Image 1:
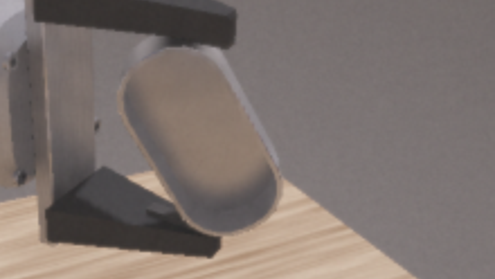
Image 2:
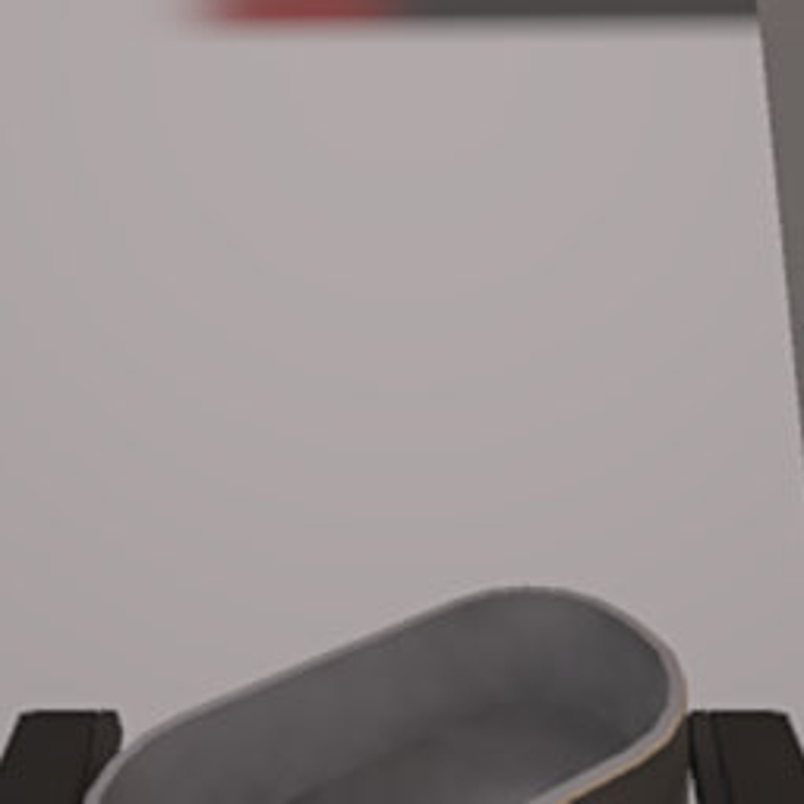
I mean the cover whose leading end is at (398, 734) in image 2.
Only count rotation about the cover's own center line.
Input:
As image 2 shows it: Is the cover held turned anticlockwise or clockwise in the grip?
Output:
anticlockwise

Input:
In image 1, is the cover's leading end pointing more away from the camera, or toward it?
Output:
toward

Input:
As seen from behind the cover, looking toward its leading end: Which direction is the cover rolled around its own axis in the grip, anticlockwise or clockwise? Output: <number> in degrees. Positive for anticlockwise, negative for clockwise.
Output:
-30
